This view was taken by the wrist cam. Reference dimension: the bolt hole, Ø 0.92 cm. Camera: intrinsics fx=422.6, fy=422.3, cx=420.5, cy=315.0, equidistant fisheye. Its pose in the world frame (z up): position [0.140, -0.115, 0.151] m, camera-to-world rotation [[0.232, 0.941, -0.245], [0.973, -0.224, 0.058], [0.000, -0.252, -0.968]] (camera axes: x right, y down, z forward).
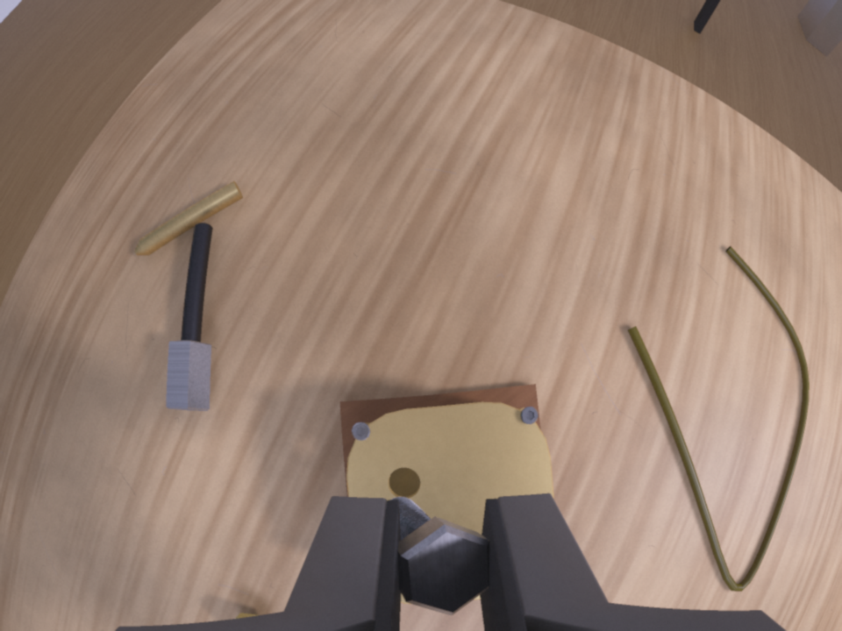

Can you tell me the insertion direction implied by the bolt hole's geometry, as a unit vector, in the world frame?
[0.00, 0.00, -1.00]
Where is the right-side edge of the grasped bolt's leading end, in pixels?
(416, 512)
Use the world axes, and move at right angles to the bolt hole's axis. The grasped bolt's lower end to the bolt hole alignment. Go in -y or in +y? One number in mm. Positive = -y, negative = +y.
-1
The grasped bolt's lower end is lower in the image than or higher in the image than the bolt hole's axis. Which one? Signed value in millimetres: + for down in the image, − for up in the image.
3
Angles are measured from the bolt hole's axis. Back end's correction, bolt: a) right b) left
b
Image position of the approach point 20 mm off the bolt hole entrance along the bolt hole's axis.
(400, 494)
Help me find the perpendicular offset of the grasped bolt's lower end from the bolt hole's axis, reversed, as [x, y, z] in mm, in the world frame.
[-2.8, 0.6, 0.0]
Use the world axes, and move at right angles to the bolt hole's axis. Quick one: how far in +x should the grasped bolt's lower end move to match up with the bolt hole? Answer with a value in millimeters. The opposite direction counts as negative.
-3
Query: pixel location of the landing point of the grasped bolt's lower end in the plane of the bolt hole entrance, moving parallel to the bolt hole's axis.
(404, 492)
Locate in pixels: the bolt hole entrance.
(404, 483)
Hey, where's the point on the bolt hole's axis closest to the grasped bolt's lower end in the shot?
(399, 500)
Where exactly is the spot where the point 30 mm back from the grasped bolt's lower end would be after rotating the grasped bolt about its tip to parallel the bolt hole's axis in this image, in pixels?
(389, 553)
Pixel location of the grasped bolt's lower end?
(399, 513)
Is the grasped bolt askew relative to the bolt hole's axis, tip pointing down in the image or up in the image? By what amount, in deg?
up, 1°
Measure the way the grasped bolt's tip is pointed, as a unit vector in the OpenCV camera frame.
[-0.23, 0.22, 0.95]
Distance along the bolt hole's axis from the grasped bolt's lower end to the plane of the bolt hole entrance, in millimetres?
Unclear from nearly end-on: probably 18 to 32 mm. A look from the side would help.
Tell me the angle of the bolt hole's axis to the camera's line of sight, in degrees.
8°
